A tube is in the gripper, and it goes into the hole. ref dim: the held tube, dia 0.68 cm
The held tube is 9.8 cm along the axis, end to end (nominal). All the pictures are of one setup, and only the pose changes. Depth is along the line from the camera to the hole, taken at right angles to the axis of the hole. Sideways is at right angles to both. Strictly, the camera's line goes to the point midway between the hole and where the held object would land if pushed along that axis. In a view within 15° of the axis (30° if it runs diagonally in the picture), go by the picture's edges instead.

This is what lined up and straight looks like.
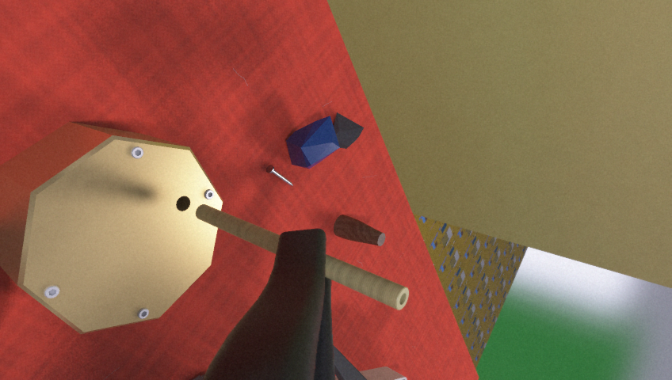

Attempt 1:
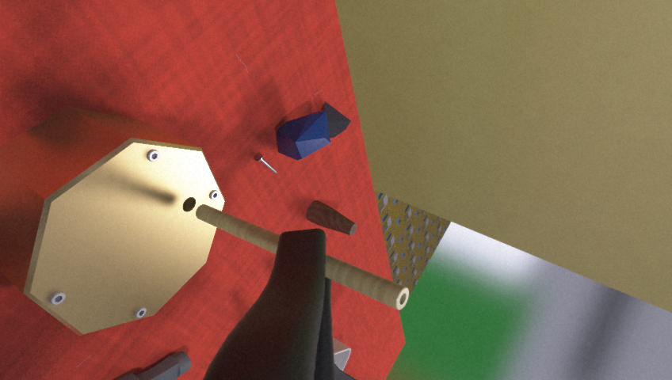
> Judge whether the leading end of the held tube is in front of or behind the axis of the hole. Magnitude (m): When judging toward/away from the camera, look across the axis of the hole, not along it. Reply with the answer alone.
Behind, 0.0001 m
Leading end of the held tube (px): [202, 211]

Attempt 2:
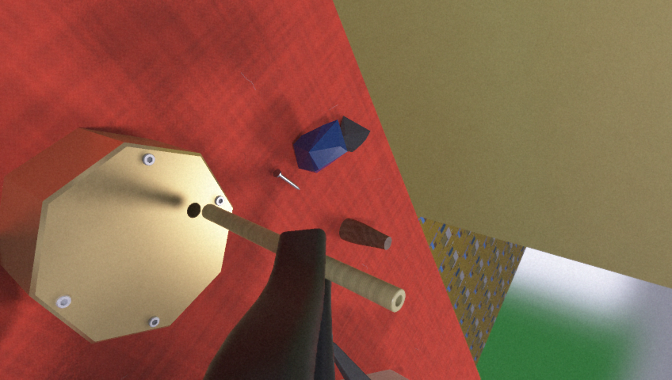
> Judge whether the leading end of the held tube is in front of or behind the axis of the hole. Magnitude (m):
Behind, 0.0006 m
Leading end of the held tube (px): [208, 211]

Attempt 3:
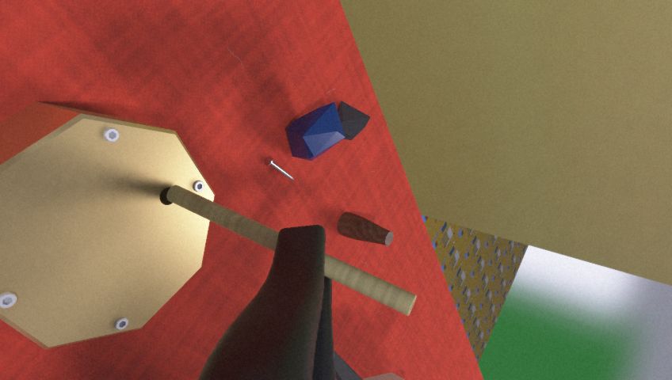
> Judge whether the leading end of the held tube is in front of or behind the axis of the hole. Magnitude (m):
Behind, 0.0008 m
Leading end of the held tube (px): [173, 193]
